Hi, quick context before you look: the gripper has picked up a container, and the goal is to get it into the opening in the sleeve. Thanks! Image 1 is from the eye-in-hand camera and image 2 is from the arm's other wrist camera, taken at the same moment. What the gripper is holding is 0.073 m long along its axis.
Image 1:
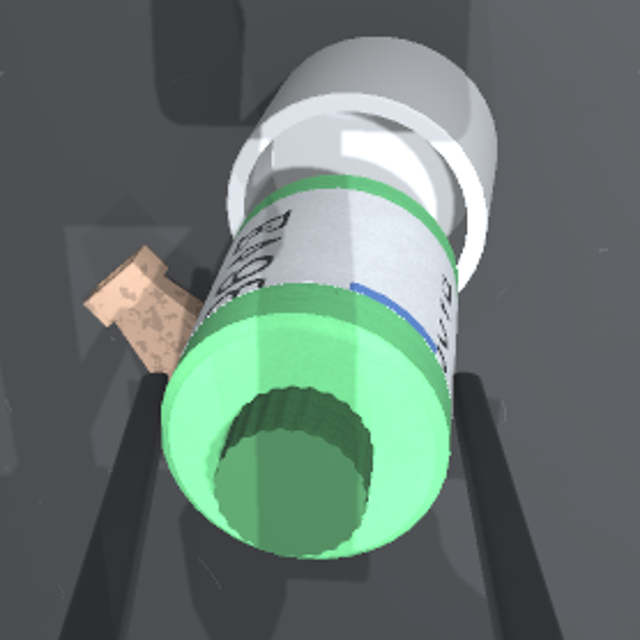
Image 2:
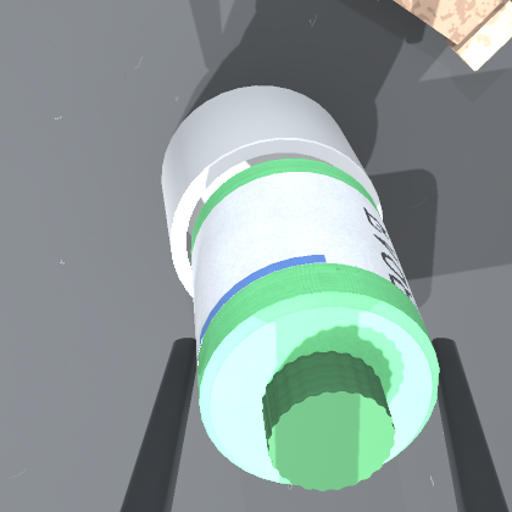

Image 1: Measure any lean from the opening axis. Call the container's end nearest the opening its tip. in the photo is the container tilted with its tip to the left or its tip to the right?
left
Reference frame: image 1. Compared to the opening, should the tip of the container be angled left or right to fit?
Right.
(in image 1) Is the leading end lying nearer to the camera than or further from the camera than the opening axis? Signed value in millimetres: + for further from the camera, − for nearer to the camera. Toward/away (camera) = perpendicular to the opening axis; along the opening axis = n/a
6
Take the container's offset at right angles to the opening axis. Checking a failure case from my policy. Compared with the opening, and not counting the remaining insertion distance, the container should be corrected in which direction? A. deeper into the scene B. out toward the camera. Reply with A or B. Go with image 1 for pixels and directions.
B
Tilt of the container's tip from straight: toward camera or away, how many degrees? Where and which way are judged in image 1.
Away, 3°
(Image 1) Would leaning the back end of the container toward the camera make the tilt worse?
Yes
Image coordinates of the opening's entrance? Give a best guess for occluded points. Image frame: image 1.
(354, 218)
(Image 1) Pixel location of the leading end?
(343, 277)
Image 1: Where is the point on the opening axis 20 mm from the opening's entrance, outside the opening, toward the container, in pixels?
(337, 260)
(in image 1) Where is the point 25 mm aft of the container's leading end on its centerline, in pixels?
(328, 336)
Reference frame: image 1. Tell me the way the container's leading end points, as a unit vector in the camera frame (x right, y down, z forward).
[0.14, -0.40, 0.91]
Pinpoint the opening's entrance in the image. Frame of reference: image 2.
(279, 237)
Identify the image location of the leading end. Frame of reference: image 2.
(287, 241)
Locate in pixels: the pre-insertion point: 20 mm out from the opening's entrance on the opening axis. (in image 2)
(292, 276)
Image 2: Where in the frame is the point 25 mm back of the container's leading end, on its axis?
(299, 297)
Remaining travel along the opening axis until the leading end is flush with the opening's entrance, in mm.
14 mm
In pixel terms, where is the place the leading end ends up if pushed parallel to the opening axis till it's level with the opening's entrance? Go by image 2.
(277, 215)
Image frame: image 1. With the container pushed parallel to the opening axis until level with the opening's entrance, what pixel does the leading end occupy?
(354, 245)
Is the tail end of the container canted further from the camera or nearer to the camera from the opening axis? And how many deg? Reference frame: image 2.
further, 1 degree
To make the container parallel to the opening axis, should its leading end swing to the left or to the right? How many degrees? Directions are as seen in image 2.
left, 4 degrees
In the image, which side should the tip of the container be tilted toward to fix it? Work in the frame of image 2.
Left
